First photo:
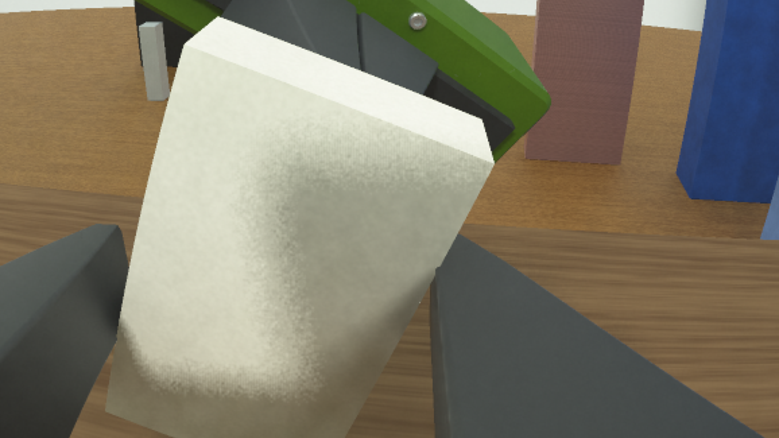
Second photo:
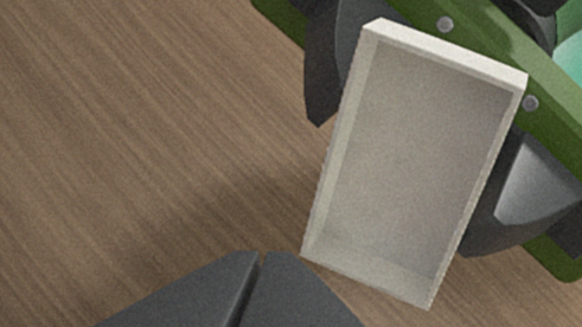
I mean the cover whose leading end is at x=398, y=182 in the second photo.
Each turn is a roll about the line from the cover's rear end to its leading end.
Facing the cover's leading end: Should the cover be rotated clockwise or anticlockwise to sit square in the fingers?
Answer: clockwise
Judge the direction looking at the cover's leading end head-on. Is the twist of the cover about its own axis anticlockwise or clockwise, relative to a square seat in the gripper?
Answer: anticlockwise
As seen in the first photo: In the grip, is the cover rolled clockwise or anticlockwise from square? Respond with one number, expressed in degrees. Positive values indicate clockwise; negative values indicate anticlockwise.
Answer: +21.9
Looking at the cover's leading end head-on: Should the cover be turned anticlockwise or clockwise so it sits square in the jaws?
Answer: clockwise
